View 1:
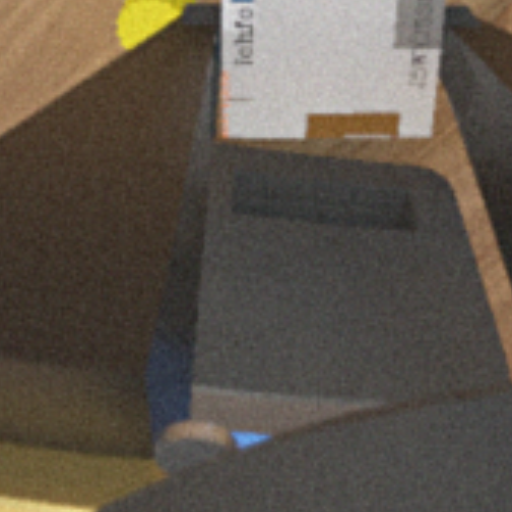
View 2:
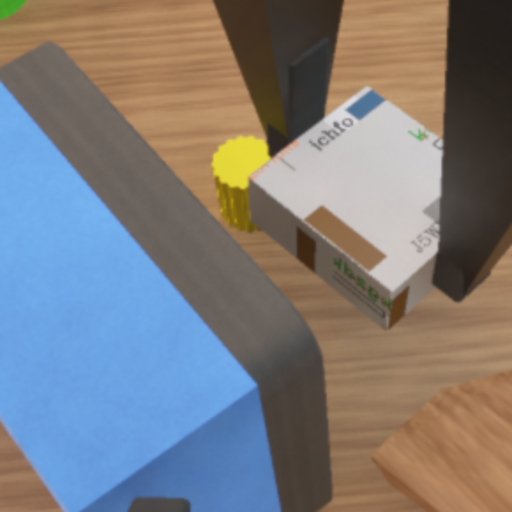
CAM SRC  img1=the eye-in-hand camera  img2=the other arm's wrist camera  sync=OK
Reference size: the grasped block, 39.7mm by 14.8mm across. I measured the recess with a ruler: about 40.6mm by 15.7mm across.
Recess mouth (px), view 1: (324, 201)
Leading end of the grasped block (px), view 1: (324, 119)
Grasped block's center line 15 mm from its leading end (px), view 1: (328, 51)
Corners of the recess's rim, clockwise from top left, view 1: (234, 169), (407, 188), (418, 231), (231, 212)
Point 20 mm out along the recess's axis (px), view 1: (343, 128)
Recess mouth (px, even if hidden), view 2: (232, 358)
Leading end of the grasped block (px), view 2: (316, 254)
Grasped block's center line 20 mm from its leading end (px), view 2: (382, 199)
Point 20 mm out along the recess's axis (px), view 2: (312, 303)
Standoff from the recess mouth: 25.7 mm
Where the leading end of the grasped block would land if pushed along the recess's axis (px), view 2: (213, 324)
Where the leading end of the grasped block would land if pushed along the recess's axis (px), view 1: (300, 216)
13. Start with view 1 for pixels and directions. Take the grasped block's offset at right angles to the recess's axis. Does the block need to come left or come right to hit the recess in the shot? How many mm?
Right, 4.1 mm
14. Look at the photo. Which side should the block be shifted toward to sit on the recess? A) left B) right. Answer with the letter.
B
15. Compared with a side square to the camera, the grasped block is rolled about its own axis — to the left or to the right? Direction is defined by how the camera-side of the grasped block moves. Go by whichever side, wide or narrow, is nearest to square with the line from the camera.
Right
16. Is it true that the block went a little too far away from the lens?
No
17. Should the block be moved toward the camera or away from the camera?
away from the camera
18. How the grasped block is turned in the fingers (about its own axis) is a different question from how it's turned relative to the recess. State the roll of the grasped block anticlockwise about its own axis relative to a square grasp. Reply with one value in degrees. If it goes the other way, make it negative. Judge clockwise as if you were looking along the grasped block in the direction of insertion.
0
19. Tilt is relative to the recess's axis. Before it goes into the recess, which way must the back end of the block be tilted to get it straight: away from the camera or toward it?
The back end must be tilted 3° toward the camera.
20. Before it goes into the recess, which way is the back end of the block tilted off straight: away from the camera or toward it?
The back end is tilted 3° away from the camera.
